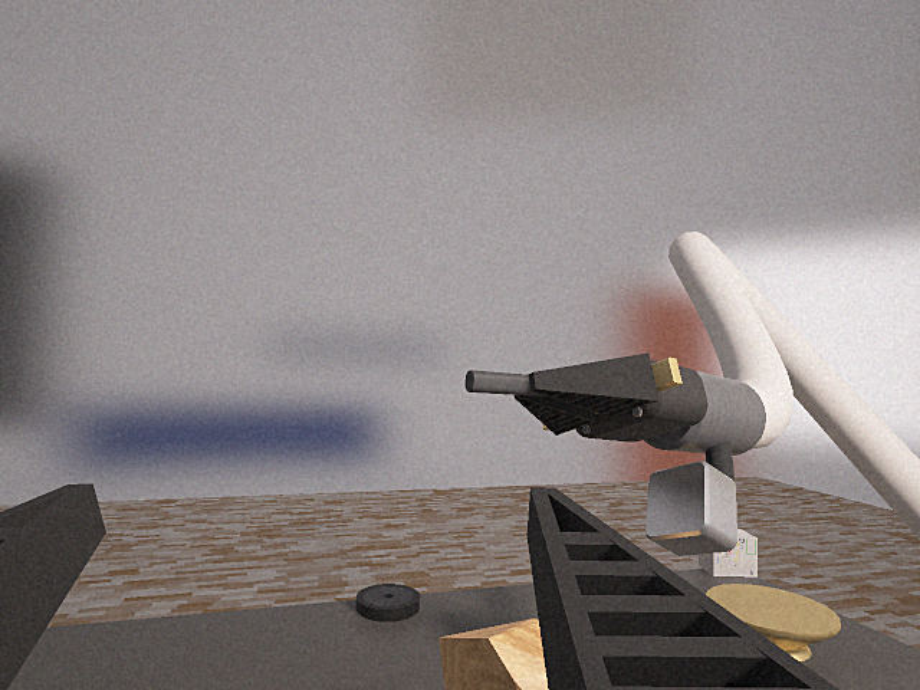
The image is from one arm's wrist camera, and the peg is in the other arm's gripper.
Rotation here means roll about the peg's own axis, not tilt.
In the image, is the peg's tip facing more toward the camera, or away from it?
Toward
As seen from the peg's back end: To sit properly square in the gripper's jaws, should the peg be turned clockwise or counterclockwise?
Clockwise
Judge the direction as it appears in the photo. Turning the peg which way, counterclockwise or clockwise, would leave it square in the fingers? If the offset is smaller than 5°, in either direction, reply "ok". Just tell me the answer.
Counterclockwise
